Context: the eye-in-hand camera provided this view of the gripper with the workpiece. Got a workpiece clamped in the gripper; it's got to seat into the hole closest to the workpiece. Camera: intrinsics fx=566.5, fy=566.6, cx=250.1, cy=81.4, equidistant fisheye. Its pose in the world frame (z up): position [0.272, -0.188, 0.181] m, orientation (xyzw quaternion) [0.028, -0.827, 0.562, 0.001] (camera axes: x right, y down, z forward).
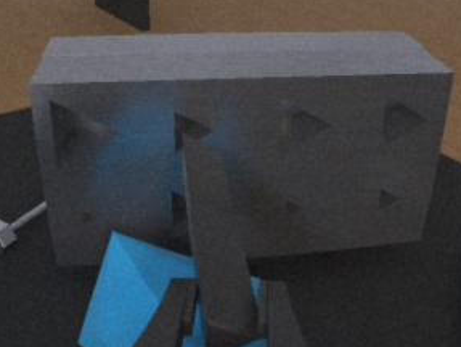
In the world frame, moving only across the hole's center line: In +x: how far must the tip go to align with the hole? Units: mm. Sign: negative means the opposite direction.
+2
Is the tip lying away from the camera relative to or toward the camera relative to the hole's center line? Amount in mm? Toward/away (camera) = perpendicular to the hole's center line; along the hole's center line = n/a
3 mm away
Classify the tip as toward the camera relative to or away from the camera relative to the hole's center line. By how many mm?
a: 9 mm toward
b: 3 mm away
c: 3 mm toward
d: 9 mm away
b
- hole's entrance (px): (187, 131)
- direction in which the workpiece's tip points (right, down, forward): [-0.16, -0.37, 0.92]
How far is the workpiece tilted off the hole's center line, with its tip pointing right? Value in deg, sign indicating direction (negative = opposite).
0.0
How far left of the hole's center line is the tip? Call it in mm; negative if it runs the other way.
-2
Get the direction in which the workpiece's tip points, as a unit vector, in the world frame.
[0.20, -0.98, 0.00]
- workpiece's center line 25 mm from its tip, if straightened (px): (200, 184)
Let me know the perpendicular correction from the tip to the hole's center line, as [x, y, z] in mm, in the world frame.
[2.0, 0.4, 2.8]
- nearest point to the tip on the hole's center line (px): (189, 143)
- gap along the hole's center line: 10 mm
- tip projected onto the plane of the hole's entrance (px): (193, 137)
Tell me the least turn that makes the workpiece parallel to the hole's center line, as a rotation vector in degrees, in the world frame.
[0, 0, 0]
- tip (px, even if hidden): (194, 149)
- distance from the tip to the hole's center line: 4 mm
